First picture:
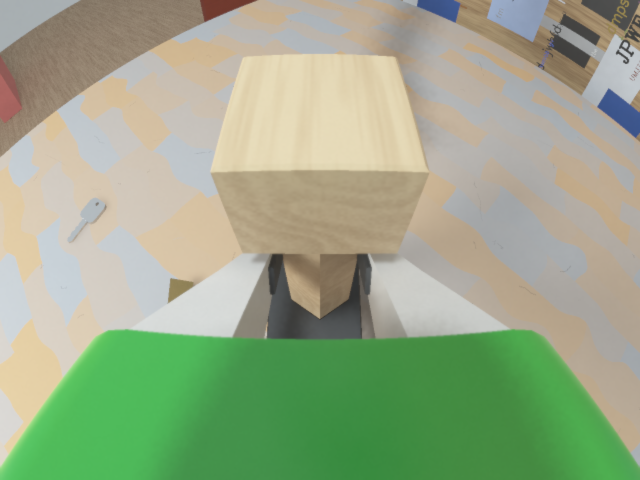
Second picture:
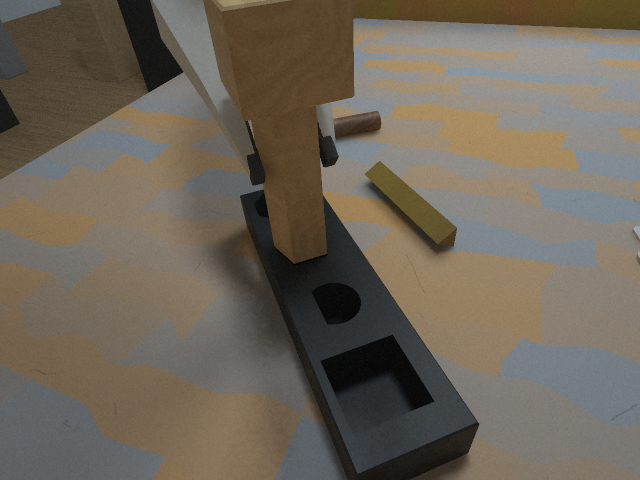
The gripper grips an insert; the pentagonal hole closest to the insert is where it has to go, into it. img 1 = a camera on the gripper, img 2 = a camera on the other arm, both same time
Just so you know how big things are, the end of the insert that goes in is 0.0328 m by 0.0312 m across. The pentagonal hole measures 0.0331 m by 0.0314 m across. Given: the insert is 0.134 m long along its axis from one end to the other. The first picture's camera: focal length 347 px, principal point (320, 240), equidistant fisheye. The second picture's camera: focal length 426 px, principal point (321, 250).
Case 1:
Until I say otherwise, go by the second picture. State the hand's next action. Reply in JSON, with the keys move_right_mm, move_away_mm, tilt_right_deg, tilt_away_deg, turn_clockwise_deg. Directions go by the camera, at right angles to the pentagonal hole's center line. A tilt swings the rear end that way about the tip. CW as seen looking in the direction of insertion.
{"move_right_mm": 0.0, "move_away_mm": 0.0, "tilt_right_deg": 0, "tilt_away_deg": 0, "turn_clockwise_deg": 0}
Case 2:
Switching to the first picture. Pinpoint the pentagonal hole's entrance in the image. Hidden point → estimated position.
(320, 291)
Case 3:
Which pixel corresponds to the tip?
(320, 290)
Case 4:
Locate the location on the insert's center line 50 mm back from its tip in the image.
(320, 250)
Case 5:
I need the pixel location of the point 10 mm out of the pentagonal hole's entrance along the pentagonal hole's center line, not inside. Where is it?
(320, 285)
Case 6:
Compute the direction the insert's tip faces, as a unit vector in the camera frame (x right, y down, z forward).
[0.00, 0.49, 0.87]
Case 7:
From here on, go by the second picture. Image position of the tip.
(303, 244)
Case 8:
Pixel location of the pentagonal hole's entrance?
(303, 246)
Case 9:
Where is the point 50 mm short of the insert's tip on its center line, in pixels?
(294, 171)
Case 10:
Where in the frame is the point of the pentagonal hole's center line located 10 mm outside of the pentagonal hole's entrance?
(301, 233)
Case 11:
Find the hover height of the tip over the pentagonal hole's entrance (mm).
1.7 mm
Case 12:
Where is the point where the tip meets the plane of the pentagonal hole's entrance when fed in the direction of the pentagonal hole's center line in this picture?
(303, 246)
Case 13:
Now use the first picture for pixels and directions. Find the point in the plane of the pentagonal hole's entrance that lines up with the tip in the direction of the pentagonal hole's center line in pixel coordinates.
(320, 291)
